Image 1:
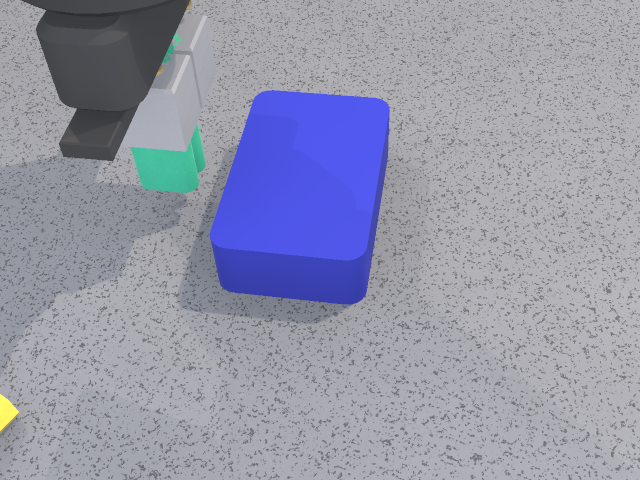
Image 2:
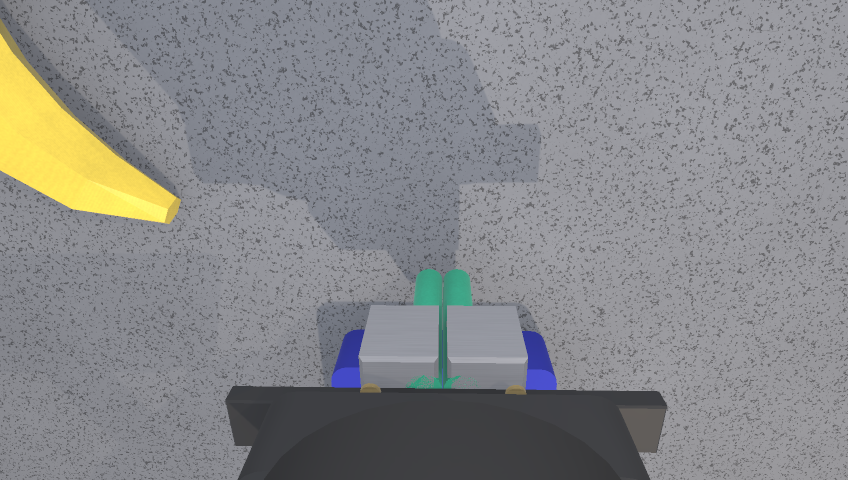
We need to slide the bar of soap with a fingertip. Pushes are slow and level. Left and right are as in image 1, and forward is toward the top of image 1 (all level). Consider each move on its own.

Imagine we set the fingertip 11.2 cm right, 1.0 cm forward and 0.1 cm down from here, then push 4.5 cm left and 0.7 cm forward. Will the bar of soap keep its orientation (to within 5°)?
No.

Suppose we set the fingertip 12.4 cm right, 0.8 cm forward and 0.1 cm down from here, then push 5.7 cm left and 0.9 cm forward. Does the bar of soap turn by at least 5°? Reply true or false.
true

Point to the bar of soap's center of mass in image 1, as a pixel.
(307, 190)

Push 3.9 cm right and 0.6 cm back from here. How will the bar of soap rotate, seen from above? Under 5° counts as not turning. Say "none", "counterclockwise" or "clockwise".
none

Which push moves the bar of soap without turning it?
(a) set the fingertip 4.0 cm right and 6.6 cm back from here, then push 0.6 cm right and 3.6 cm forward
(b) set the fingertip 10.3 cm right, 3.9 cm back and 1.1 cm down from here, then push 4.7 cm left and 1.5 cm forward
(a)

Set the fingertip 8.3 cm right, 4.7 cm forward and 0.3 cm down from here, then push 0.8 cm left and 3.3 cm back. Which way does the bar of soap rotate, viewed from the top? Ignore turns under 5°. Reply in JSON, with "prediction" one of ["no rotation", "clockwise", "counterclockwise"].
{"prediction": "clockwise"}

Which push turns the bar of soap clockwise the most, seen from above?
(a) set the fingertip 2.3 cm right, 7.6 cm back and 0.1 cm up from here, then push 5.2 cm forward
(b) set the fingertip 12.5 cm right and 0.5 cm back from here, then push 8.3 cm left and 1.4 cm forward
(a)

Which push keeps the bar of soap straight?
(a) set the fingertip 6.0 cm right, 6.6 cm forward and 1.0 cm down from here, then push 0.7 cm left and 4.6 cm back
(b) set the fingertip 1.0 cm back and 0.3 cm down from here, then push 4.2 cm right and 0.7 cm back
(a)

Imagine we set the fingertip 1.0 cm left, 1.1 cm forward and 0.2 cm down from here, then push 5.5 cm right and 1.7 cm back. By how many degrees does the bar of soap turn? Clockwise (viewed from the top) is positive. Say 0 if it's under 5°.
0

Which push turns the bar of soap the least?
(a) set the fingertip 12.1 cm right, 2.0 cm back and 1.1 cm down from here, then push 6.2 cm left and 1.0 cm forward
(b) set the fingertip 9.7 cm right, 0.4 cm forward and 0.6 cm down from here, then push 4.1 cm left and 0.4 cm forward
(a)

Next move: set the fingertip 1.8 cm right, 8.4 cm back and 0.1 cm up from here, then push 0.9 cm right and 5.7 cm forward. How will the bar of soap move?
It slides, and turns clockwise by about 10° (seen from above).
